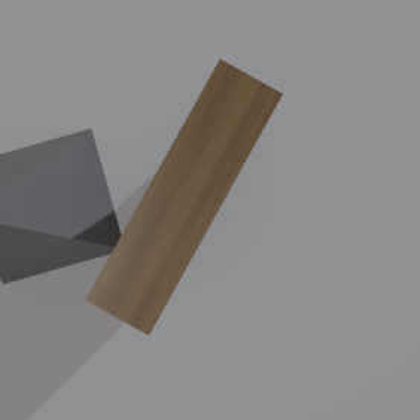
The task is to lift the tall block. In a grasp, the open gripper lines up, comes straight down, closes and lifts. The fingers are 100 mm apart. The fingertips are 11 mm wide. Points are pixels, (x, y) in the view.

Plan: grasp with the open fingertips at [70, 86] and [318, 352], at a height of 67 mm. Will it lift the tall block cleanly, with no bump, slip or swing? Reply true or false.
true
